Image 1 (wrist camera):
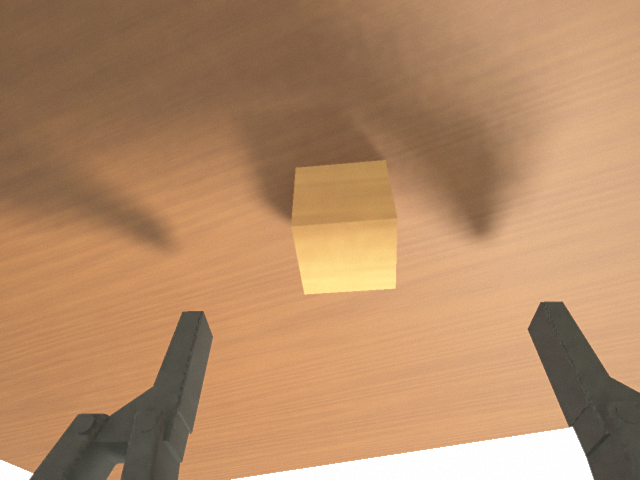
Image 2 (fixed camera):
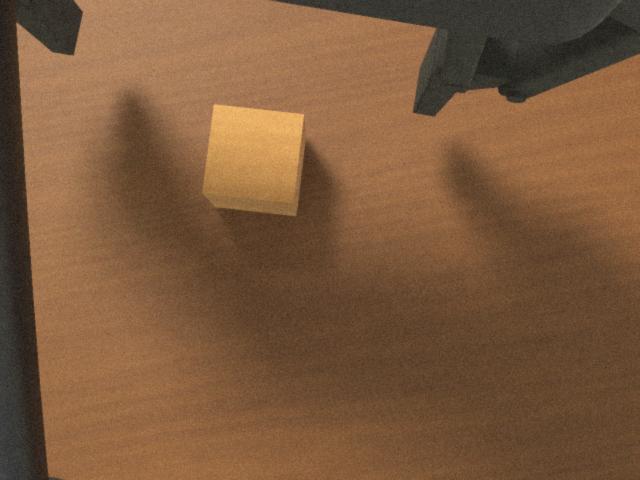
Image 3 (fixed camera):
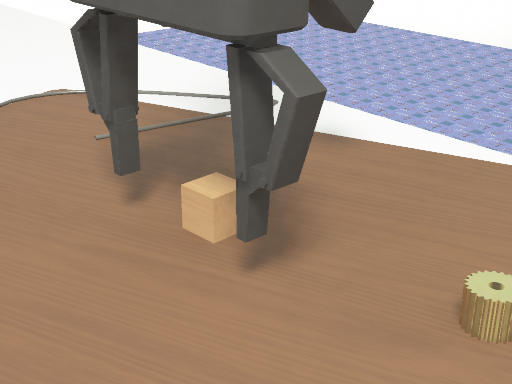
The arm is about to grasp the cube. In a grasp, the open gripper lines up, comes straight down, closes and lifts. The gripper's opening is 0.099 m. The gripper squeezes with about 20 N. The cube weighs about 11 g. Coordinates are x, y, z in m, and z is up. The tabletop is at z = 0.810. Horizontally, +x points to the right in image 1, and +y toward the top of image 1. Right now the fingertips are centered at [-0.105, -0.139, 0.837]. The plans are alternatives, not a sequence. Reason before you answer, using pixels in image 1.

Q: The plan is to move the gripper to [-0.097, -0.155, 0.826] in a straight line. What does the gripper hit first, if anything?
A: Path of the gripper's tip: [369, 320] to [385, 322]
Height above the table: 0.027 m to 0.016 m
Nothing is in the way.
Answer: Nothing

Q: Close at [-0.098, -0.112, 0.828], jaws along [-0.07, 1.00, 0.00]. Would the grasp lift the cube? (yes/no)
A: Open fingertips: [412, 48] and [390, 337]
Their height above the table: 0.018 m
Way in: clear.
The fingers overlap it by 0.008 m from their tips.
Width at the pads: 0.025 m
Once gripped, the pads press on it head-on.
Weight: about 11 g
Center of mass: [345, 227], 0.012 m horizontally from the middle of where it's gripped
The pads can hold that.
Answer: yes

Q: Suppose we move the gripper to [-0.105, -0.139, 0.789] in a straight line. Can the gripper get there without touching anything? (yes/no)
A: Path of the gripper's tip: [369, 320] to [358, 218]
Height above the table: 0.027 m to -0.021 m
After 0.028 m, a finger hits the table at [510, 238].
Answer: no

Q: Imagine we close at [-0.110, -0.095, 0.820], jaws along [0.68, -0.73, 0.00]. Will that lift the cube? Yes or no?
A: Open fingertips: [203, 14] and [454, 261]
Their height above the table: 0.010 m
Way in: clear.
The fingers overlap it by 0.016 m from their tips.
They meet a corner or a slope.
That's too steep for friction to hold.
Answer: No

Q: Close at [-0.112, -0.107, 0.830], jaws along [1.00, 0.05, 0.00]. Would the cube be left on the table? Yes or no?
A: Open fingertips: [164, 231] and [536, 218]
Their height above the table: 0.020 m
Way in: clear.
The fingers overlap it by 0.006 m from their tips.
Width at the pads: 0.026 m
Once gripped, the pads press on it head-on.
Weight: about 11 g
Center of mass: [345, 227], 0.008 m horizontally from the middle of where it's gripped
The pads can hold that.
Answer: No

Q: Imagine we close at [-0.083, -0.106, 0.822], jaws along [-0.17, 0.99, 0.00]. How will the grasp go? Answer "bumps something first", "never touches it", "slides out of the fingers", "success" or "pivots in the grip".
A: Open fingertips: [461, 12] and [446, 313]
Their height above the table: 0.012 m
Way in: clear.
Between the pads: nothing. They close 0.010 m to the side of it.
Answer: never touches it

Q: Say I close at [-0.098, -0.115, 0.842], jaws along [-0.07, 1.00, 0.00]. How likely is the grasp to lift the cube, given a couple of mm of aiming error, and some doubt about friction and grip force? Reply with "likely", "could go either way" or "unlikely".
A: Open fingertips: [421, 91] and [393, 376]
Their height above the table: 0.032 m
Way in: clear.
Between the pads: nothing. They close 0.006 m short of it.
Answer: unlikely

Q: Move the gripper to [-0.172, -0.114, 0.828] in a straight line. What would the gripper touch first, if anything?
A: Path of the gripper's tip: [369, 320] to [134, 240]
Height above the table: 0.027 m to 0.018 m
After 0.047 m, a finger hits the cube at [392, 275].
Answer: The cube
